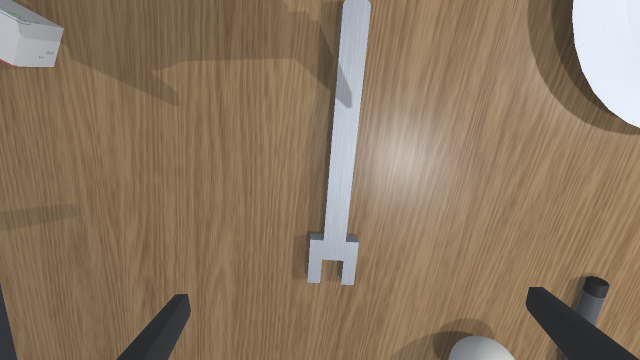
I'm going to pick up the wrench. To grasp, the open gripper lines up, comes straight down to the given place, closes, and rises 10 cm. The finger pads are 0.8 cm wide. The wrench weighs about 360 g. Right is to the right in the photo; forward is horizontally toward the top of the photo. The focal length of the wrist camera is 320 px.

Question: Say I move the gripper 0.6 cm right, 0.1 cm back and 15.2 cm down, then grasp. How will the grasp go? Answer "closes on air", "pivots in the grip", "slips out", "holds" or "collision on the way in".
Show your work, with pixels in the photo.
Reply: Open fingertips: [274, 166] and [412, 163]
Their height above the table: 0.6 cm
Way in: clear.
The fingers overlap it by 0.5 cm from their tips.
Width at the pads: 1.8 cm
Once gripped, the pads press on it about 5° from head-on.
Weight: about 360 g
Center of mass: [340, 172], 0.7 cm horizontally from the middle of where it's gripped
The pads can hold that.
Answer: holds
